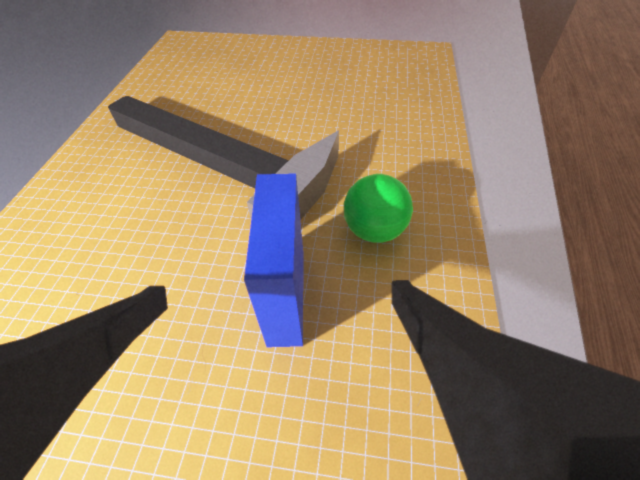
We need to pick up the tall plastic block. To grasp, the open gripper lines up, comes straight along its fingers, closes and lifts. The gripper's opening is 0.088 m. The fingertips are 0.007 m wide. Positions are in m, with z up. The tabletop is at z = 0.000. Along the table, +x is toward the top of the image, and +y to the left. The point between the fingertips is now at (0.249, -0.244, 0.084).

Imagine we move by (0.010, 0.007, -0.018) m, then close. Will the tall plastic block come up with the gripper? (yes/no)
no

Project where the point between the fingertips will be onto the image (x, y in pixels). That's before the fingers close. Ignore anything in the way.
(269, 294)

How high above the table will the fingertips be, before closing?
0.066 m

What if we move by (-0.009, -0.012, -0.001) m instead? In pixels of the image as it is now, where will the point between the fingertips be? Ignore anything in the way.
(308, 316)

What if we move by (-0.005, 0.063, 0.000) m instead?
(114, 307)
